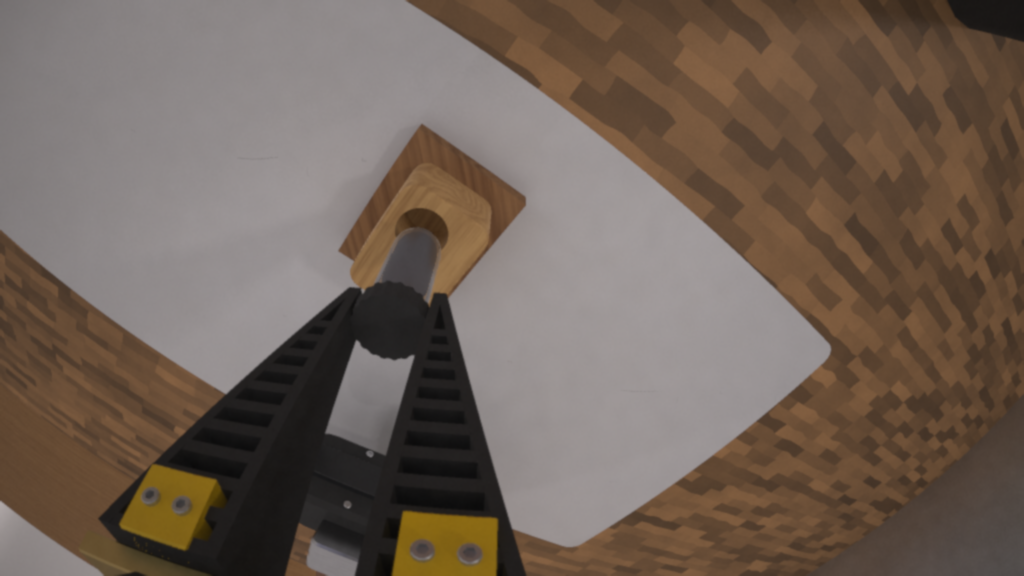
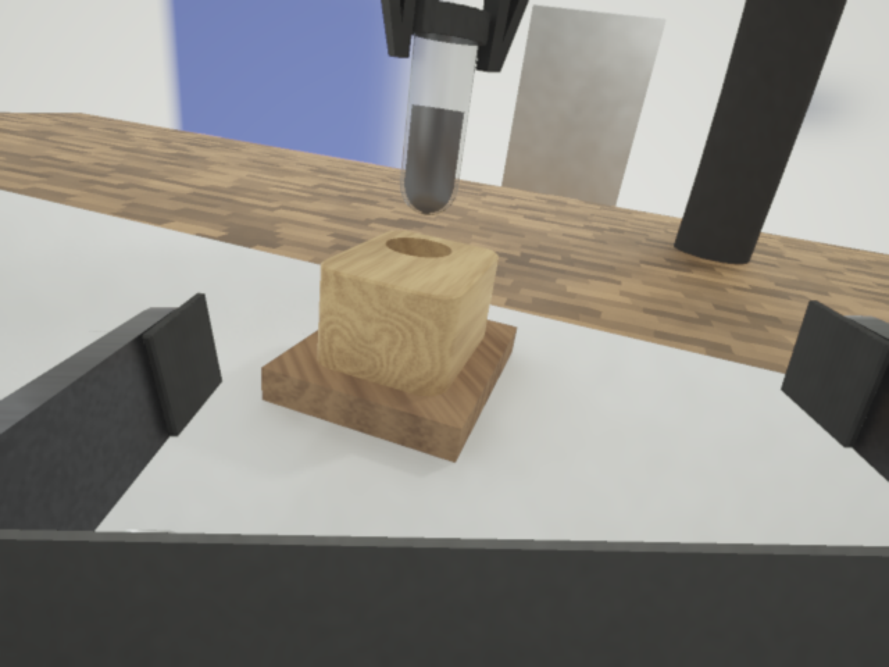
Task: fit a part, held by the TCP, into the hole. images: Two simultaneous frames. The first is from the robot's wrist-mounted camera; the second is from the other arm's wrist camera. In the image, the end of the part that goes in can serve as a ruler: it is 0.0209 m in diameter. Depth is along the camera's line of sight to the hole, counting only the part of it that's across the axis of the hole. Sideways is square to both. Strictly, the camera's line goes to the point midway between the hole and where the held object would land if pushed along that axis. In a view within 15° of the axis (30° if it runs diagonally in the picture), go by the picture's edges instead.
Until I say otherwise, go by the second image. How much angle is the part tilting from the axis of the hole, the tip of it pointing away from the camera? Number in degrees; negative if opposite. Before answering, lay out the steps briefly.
If it were straight, the part would be seen about 78° from end-on
It's seen about 78° from end-on
Its rear end leans 78 - 78 = 0°
Answer: 0
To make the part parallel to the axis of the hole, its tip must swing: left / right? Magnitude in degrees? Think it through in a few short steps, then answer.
Tip at [425, 214]
50 mm back along its center line: [444, 59]
If it were straight, that would be at [443, 59]
The difference has a component of 0.1 px right
At about 3.1 px/mm, that's 0.1 / 3.1 = 0.0 mm
Its rear end leans asin(0.0 / 50) = 0° that way
Answer: 0 deg
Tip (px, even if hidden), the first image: [420, 241]
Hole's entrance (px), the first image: [421, 233]
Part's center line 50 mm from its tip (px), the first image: [397, 304]
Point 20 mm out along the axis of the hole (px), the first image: [413, 253]
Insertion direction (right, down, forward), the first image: [0.00, -0.52, 0.86]
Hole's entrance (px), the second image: [419, 247]
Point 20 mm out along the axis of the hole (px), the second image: [425, 192]
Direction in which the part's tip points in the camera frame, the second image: [-0.13, 0.90, 0.41]
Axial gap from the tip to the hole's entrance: 12.0 mm
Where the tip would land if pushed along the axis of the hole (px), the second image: [421, 246]
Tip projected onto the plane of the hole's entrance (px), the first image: [424, 230]
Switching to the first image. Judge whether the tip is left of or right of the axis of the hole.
Right
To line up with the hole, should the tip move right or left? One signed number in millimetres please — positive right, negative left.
-0.9
